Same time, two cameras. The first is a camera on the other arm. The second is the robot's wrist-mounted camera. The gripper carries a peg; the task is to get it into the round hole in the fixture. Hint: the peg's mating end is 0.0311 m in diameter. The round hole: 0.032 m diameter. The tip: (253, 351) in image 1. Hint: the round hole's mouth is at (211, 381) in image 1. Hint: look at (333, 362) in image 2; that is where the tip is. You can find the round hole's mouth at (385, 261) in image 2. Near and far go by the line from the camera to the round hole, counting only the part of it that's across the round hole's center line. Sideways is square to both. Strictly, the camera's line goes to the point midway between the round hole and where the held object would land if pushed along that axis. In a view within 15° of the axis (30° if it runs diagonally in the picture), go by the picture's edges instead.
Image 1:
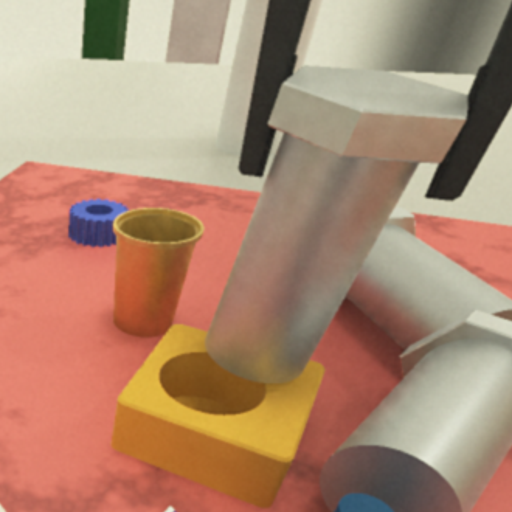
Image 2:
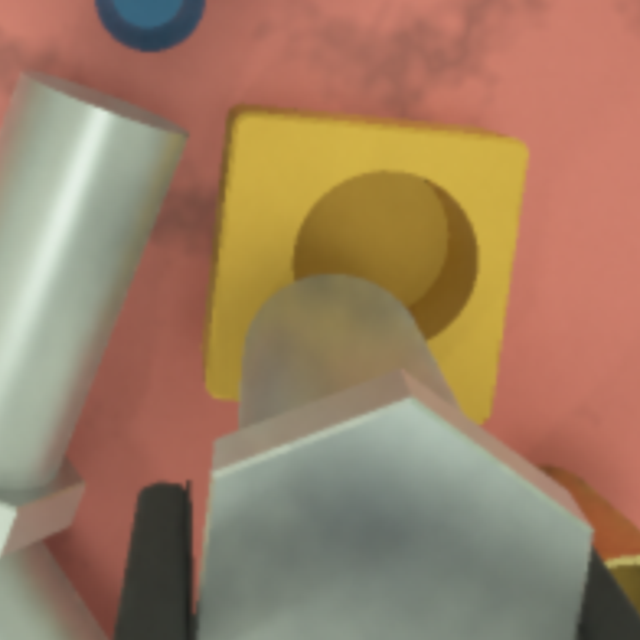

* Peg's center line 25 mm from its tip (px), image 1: (285, 283)
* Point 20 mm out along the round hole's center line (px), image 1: (227, 326)
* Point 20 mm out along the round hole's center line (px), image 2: (413, 291)
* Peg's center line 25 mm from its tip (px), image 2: (344, 416)
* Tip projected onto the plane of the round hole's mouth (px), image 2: (330, 356)
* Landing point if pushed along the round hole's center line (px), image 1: (251, 359)
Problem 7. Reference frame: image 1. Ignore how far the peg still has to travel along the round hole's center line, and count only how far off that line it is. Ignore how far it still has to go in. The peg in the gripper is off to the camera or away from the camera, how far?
Away from the camera, 17 mm.
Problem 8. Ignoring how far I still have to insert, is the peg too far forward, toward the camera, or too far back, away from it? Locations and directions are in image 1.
It's too far back.
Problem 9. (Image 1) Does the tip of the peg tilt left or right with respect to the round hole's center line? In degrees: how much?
5.3 degrees left
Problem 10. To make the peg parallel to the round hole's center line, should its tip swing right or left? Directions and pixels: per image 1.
Right
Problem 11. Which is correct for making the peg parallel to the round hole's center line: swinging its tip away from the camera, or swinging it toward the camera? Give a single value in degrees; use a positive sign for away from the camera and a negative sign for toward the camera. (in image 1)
-0.6
